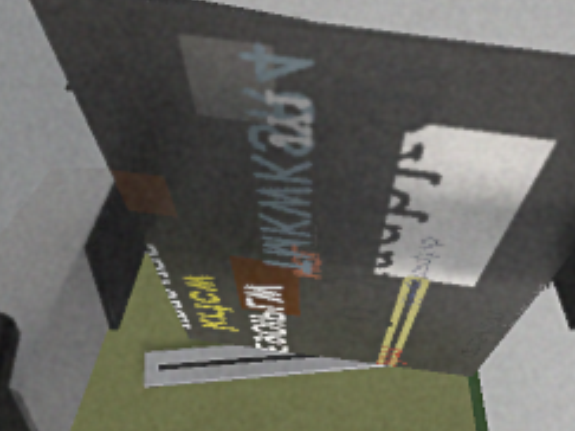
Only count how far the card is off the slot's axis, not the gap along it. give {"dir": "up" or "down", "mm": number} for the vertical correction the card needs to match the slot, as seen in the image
{"dir": "up", "mm": 3.1}
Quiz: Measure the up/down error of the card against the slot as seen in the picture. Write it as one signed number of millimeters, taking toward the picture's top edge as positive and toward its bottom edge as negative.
-3.1 mm
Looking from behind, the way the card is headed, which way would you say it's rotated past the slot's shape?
Clockwise.
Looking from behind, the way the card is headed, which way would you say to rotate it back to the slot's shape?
Counterclockwise.
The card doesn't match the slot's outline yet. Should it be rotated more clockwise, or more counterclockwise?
It should be rotated more counterclockwise.
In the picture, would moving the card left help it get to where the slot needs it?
Yes
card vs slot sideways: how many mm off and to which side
8.9 mm, right
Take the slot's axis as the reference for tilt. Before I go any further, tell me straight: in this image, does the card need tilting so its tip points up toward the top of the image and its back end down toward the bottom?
Yes
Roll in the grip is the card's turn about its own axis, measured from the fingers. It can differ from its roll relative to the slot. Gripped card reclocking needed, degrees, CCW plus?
+6.9°
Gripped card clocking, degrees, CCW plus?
-6.9°
